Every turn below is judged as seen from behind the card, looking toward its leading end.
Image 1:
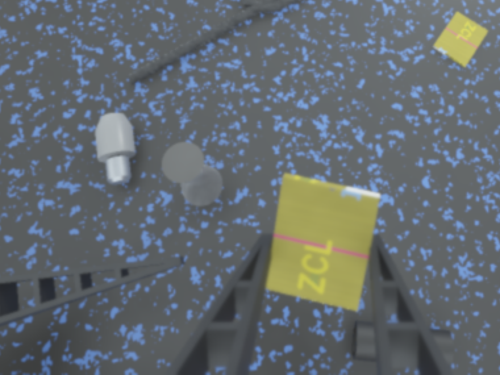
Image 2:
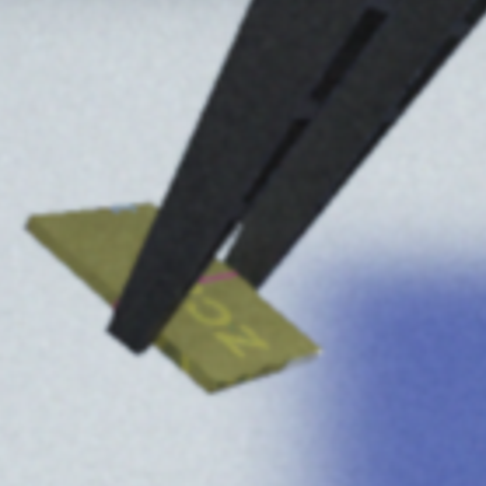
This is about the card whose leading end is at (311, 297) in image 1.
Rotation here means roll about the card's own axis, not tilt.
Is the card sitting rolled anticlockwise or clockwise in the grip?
clockwise

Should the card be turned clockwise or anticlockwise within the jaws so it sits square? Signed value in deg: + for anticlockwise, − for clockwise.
8.3
